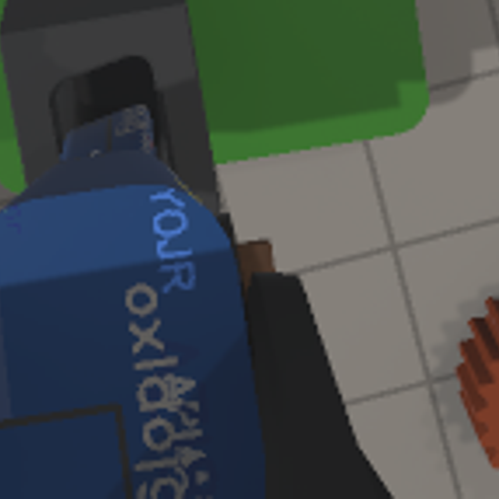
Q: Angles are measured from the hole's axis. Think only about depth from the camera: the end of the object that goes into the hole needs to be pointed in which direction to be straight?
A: Toward the camera
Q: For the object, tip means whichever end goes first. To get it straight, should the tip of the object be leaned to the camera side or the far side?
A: Lean it 14° to the camera side.
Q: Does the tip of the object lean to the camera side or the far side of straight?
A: It leans to the far side, by 14°.
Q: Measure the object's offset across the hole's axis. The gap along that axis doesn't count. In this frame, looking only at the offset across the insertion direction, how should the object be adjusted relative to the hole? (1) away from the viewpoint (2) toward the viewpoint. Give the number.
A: 2
